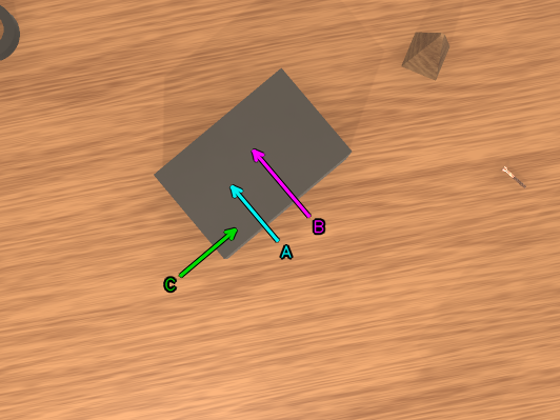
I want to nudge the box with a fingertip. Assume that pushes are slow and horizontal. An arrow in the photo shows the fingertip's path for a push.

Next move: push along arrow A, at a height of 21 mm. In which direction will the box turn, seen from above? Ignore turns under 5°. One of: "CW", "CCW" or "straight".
CW
